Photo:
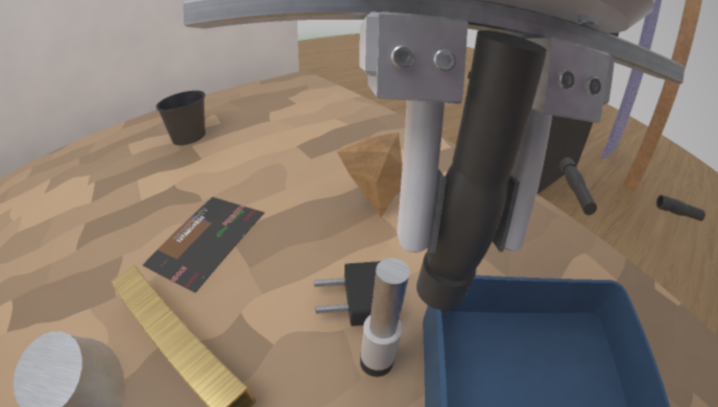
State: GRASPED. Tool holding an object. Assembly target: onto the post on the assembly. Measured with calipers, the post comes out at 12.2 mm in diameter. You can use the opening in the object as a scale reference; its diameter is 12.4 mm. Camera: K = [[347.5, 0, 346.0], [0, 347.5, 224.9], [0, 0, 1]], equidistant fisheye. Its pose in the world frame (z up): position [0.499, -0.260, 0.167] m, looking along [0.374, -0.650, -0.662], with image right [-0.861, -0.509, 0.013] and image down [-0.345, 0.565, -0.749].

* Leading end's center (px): (441, 289)
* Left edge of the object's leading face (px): (416, 283)
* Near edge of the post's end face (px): (389, 283)
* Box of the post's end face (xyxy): [376, 258, 409, 283]
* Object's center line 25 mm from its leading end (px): (459, 236)
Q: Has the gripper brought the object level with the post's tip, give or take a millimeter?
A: No
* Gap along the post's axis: 4.1 mm
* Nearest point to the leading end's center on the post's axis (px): (394, 262)
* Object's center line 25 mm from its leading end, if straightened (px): (458, 234)
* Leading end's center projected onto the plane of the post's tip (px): (438, 296)
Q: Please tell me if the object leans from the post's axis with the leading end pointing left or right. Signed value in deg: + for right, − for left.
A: -1
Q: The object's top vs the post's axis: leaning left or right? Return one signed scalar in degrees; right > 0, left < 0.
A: 1
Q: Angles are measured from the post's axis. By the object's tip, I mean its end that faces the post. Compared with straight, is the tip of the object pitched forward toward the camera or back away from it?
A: The tip is pitched back away from the camera.
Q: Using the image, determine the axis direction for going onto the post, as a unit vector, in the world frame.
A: [0.00, 0.00, -1.00]
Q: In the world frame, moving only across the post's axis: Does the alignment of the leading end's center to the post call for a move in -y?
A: Yes
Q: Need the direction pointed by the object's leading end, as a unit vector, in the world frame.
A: [0.02, -0.03, -1.00]
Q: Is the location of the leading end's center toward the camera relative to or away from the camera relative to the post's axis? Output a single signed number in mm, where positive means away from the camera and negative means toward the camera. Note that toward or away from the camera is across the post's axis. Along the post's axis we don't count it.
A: -6.8
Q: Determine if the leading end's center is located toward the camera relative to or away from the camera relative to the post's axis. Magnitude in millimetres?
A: Toward, 6.8 mm
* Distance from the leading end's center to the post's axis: 19.0 mm
